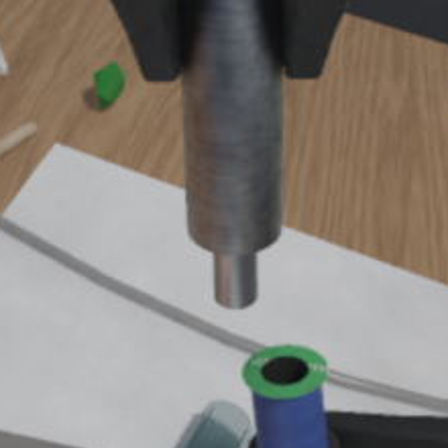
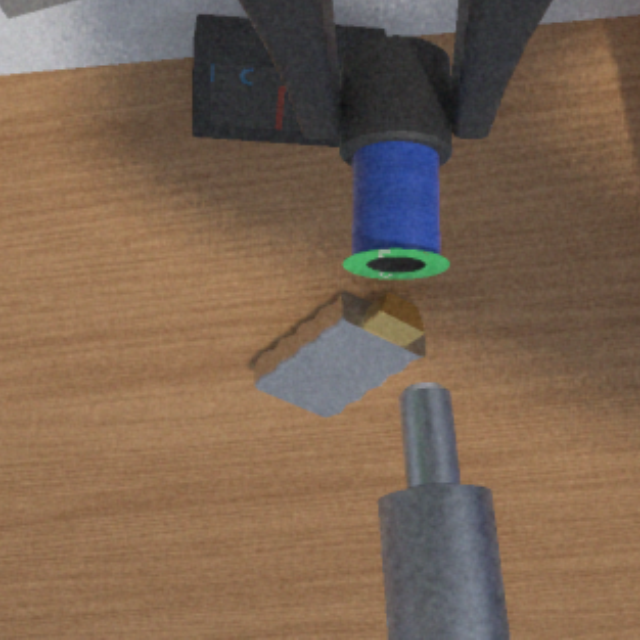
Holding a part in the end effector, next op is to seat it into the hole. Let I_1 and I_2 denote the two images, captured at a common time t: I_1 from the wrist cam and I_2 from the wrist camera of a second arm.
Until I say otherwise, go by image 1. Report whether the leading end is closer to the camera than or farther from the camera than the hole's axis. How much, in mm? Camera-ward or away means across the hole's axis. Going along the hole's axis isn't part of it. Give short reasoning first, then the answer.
Image 1: leading end at [235, 300], hole at [284, 370]
Image 2: leading end at [423, 387], hole at [396, 264]
Let g be the gap along the axis, d the offset away from image 1's camera, and s the offset to the right in image 1
s ≈ -5.2 mm
In image 1 it looks 8.8 mm out along the axis: 0.81 g + 0.59 d + 0.01 s = 8.8
In image 2 it looks 2.8 mm across the axis (right is positive): -0.95 d - 0.32 s = 2.8
Solving: g = 11.8 mm, d = -1.2 mm
=> closer, 1.2 mm
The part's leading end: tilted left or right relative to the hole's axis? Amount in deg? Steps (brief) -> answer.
Leading end at [235, 300]
30 mm back along its center line: [232, 85]
If it were straight, that would be at [209, 74]
The difference has a component of 21.5 px right
At about 8.94 px/mm, that's 21.5 / 8.94 = 2.4 mm
Its back end leans asin(2.4 / 30) = 5° that way, so its leading end points left
=> left, 5°
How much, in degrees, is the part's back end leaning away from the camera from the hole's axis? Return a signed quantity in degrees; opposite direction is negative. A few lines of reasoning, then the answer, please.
If it were straight, the part would be seen about 57° from end-on
It's seen about 51° from end-on
Its back end leans 57 - 51 = 6° closer to the camera, so its leading end points farther from the camera
=> -6
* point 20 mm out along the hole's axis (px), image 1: [271, 233]
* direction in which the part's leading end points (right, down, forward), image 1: [0.04, 0.89, 0.46]
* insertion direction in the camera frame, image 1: [0.12, 0.93, 0.35]
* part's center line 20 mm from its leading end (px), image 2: [444, 594]
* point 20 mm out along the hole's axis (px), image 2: [396, 463]
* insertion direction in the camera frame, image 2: [0.01, -0.92, 0.38]
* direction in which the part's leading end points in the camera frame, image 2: [-0.07, -0.87, 0.49]
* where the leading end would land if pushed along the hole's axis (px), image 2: [422, 276]
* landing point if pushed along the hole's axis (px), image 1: [245, 380]
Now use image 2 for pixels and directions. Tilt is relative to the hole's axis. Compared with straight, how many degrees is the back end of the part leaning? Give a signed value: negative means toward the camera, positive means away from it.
-6°
